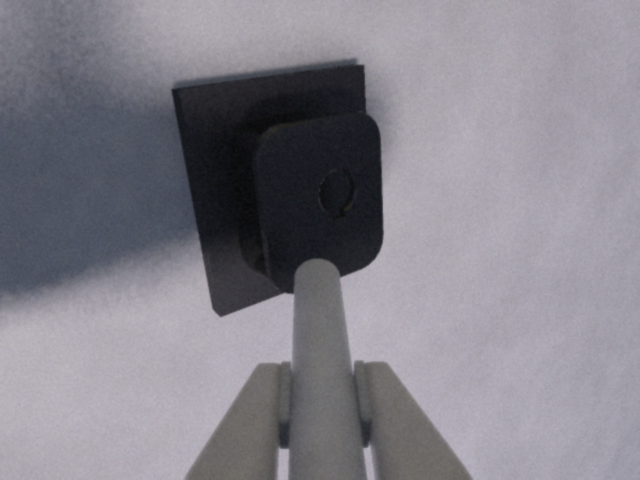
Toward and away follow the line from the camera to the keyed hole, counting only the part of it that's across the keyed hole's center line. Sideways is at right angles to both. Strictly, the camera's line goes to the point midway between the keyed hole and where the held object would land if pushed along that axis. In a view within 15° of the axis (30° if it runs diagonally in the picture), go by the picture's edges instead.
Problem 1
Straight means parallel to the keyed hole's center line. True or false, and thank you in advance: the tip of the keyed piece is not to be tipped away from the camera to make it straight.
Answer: True

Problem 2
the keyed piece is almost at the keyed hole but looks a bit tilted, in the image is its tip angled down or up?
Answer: its tip is angled up.

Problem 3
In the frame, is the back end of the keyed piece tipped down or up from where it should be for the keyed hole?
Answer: down

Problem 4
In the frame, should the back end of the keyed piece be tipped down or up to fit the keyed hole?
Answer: up

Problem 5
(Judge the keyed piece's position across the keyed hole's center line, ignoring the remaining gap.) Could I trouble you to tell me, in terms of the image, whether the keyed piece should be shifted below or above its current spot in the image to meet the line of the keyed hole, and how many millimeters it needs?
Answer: Above, 28 mm

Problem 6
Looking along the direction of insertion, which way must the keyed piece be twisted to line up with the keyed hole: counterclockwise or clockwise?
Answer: counterclockwise

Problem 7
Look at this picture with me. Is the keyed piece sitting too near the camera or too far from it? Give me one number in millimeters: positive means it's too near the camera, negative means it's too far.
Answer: +3 mm

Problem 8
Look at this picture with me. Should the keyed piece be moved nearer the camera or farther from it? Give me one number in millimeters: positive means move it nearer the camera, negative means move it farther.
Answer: -3 mm
